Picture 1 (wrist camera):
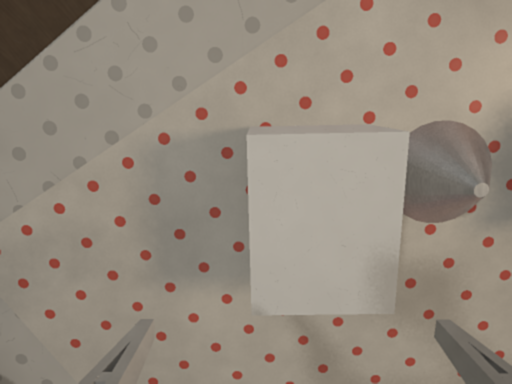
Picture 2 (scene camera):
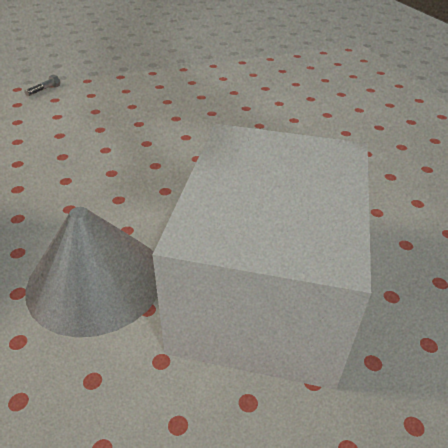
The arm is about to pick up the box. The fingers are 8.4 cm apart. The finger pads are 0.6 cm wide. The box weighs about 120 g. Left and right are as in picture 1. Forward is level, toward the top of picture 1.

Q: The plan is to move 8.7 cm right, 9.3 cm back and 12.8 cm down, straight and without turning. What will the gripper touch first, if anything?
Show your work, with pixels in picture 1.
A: Path of the gripper's tip: [294, 327] to [396, 332]
Height above the table: 14.0 cm to 1.3 cm
Nothing is in the way.
Answer: Nothing
